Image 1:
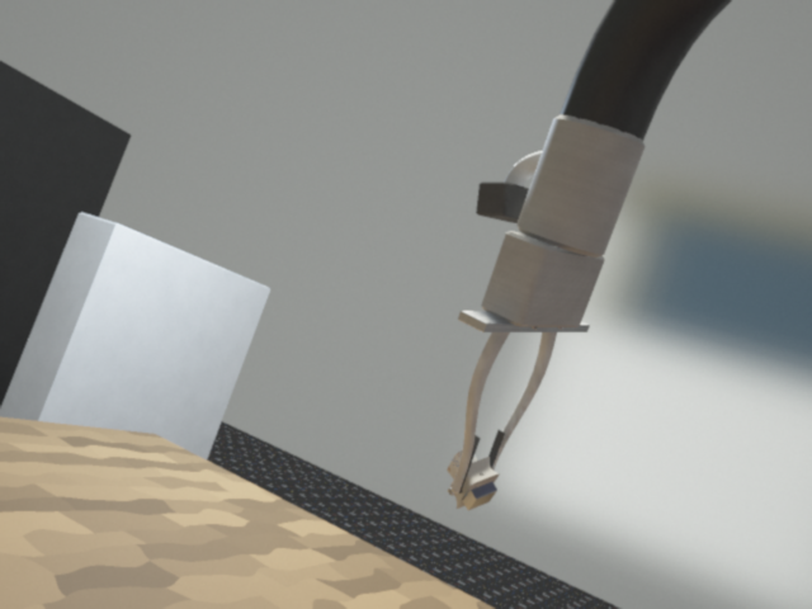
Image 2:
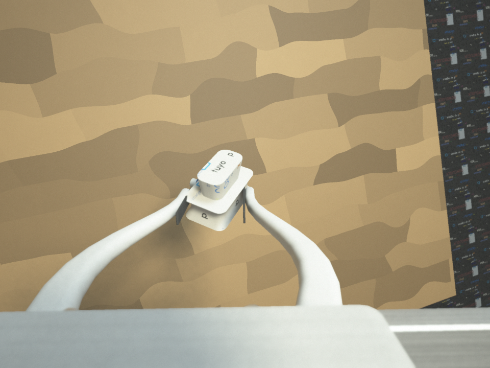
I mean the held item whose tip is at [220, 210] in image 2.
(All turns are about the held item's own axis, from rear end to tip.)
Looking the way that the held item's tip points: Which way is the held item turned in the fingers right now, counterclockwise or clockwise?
clockwise
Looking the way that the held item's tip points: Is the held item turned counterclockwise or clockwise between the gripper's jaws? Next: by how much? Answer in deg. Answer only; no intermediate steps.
clockwise, 26°
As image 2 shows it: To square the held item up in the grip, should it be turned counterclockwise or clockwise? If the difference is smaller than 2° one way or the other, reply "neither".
counterclockwise
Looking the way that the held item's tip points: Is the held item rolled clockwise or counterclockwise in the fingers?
clockwise
